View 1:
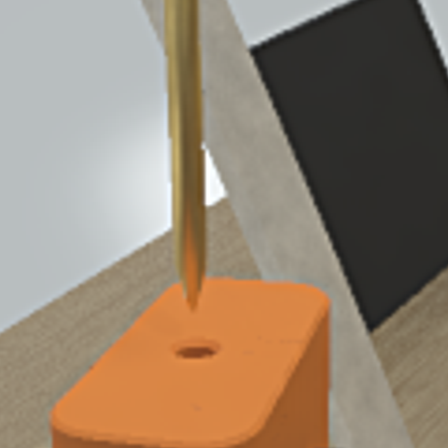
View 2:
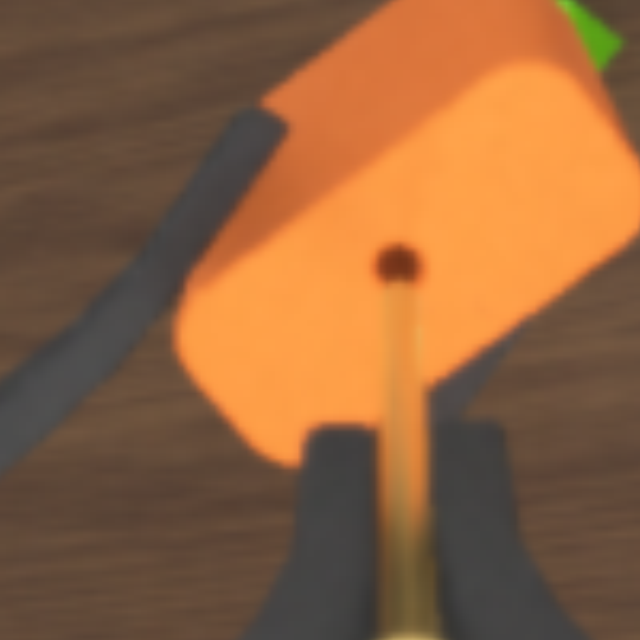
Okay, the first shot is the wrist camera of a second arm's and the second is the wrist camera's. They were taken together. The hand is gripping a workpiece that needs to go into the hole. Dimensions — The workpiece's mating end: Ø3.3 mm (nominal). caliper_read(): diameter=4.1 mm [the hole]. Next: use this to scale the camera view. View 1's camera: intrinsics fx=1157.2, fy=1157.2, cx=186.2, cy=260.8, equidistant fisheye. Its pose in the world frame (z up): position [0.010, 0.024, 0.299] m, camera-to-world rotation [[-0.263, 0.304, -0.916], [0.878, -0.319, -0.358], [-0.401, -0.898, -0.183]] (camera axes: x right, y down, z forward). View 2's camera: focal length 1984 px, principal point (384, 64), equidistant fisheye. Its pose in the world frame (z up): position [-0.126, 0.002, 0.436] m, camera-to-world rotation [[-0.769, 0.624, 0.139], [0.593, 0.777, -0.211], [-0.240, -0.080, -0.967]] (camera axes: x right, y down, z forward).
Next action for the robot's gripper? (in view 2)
It's lined up and straight, so push it straight in.
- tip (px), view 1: (193, 311)
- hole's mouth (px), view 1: (195, 348)
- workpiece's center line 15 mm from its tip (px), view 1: (187, 163)
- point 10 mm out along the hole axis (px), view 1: (191, 252)
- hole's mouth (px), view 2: (398, 268)
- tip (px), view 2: (398, 281)
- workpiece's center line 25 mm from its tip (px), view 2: (402, 394)
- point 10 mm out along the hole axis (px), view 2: (399, 308)
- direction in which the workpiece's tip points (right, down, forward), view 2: [0.00, -0.22, 0.98]
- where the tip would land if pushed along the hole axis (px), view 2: (397, 266)
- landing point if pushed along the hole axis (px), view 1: (194, 347)
